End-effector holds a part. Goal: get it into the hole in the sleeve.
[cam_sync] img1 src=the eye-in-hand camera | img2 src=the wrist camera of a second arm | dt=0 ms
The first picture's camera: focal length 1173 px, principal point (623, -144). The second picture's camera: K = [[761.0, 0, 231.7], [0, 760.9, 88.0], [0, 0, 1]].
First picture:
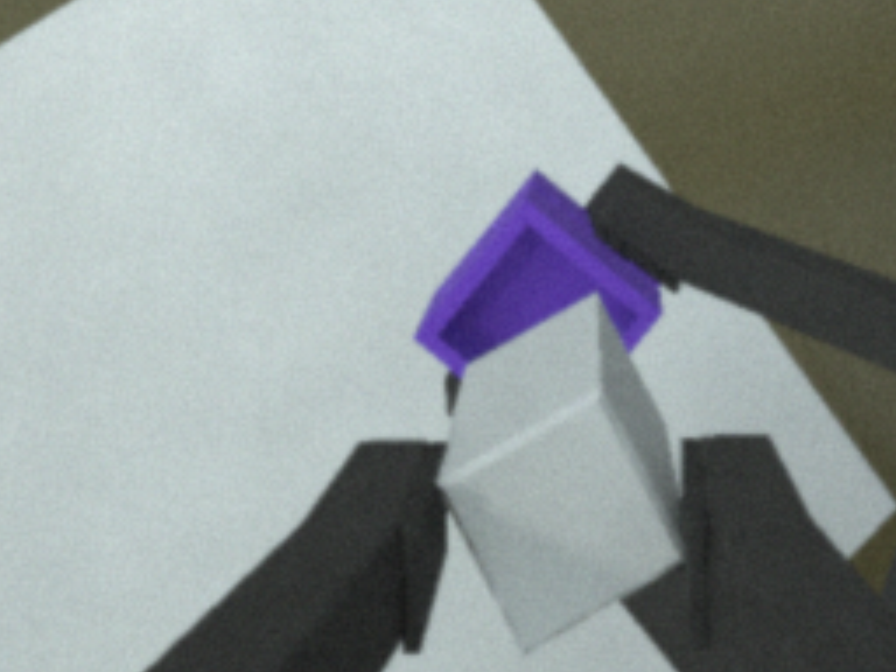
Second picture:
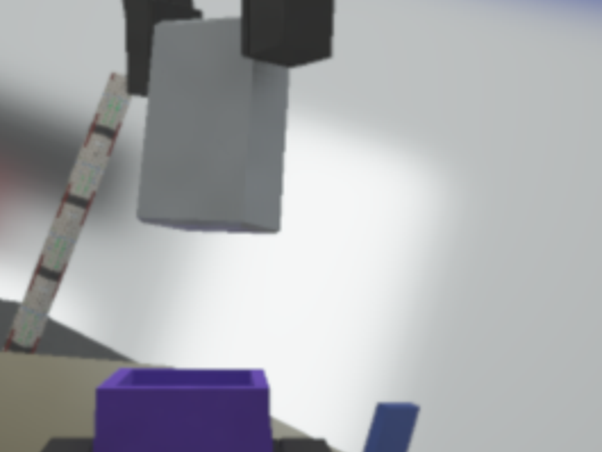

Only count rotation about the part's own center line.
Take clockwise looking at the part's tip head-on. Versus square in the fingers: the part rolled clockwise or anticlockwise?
Clockwise
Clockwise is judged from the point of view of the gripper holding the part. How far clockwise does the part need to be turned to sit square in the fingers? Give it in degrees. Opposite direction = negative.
28
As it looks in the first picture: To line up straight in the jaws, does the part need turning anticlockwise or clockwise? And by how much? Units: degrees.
28° clockwise
